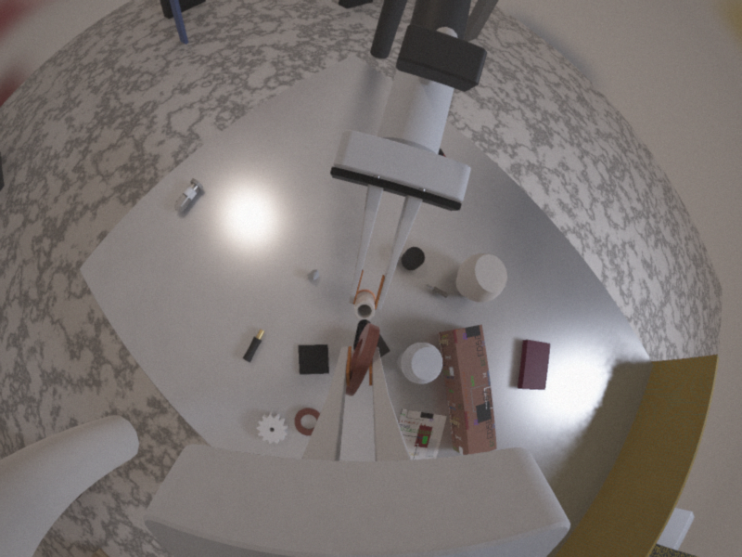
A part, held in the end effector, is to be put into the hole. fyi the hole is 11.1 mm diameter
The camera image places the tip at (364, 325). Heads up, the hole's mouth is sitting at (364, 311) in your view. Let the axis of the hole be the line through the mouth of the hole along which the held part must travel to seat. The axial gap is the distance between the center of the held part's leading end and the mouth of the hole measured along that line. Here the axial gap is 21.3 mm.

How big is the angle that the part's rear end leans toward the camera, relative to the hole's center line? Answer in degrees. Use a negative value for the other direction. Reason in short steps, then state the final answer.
Tip at (364, 325)
50 mm back along its center line: (359, 361)
If it were straight, that would be at (364, 361)
The difference has a component of 0.1 px toward the camera
At about 1.56 px/mm, that's 0.1 / 1.56 = 0.1 mm
Its rear end leans asin(0.1 / 50) = 0° that way
Answer: 0
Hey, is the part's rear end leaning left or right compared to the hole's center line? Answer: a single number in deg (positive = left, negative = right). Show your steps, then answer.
Tip at (364, 325)
50 mm back along its center line: (359, 361)
If it were straight, that would be at (364, 361)
The difference has a component of 5.2 px left
At about 1.83 px/mm, that's 5.2 / 1.83 = 2.8 mm
Its rear end leans asin(2.8 / 50) = 3° that way, so its tip points right
Answer: 3
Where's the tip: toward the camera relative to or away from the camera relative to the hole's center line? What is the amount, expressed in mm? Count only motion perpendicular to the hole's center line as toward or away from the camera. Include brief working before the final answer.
Tip at (364, 325), hole at (364, 311)
Gap along the axis ≈ 21.3 mm
Pushed straight in, it lands at (364, 314)
Its miss has a component of 3.0 px away from the camera
Scale that way ≈ 1.22 px/mm
Offset = 3.0 / 1.22 = 2.5 mm
Answer: away, 2.5 mm
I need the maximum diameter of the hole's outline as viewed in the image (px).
14 px
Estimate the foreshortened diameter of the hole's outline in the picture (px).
13 px
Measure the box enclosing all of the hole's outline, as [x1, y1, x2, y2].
[357, 304, 371, 317]
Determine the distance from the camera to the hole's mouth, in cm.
23.1 cm
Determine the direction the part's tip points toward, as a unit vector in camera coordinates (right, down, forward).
[0.04, -0.25, 0.97]
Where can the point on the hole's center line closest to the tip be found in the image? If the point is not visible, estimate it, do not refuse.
(364, 322)
